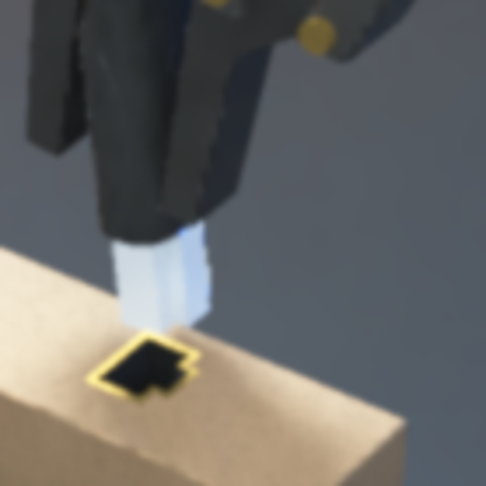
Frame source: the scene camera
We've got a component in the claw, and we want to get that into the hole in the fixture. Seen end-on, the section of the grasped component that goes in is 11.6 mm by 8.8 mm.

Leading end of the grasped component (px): [165, 310]
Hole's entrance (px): [143, 367]
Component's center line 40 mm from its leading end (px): [140, 54]
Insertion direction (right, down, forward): [0.06, 0.79, 0.61]
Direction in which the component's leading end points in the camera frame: [0.16, 0.83, 0.54]
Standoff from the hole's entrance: 7 mm
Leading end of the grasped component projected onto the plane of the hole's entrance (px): [164, 348]
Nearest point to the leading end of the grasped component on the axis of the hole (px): [144, 328]
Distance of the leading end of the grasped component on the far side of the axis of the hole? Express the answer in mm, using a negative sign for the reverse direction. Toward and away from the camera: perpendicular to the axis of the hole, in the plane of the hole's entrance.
4
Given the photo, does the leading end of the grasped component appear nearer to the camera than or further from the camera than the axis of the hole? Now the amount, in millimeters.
Further, 4 mm
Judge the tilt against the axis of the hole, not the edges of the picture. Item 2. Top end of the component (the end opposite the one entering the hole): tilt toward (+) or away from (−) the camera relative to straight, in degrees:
-4°
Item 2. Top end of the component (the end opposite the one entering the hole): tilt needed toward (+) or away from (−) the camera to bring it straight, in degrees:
4°
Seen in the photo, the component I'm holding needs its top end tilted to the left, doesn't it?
No
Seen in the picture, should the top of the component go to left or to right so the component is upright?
right
